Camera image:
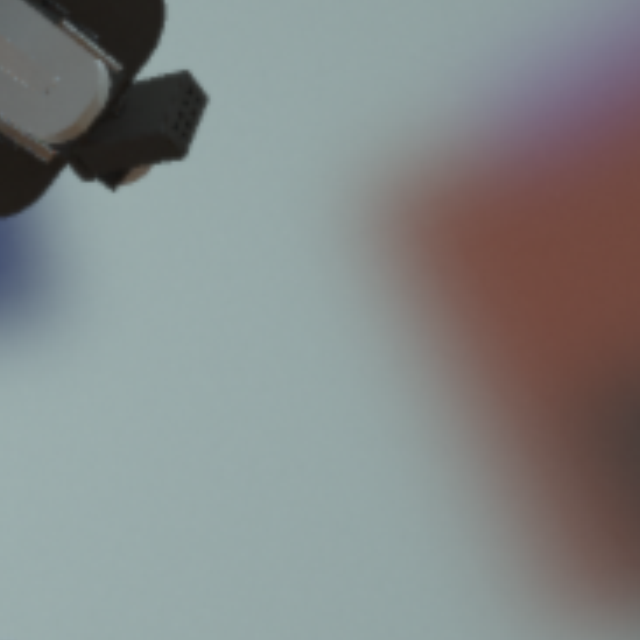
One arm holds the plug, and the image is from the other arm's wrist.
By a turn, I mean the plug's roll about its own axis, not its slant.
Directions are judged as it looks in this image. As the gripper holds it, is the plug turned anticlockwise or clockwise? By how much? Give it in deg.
14 degrees clockwise
